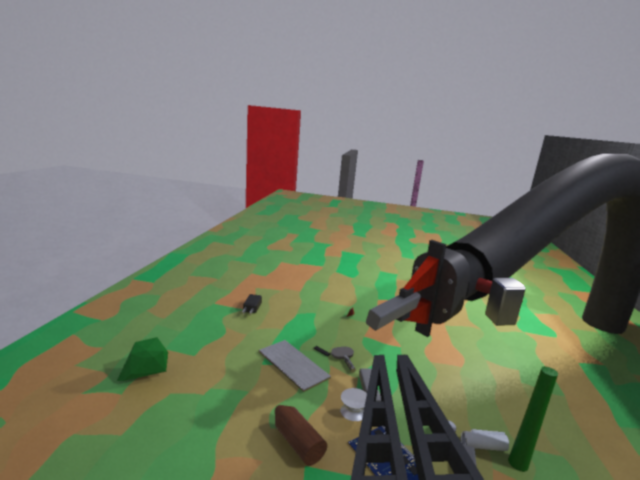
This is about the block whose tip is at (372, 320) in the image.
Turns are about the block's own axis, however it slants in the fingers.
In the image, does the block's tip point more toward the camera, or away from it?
Toward
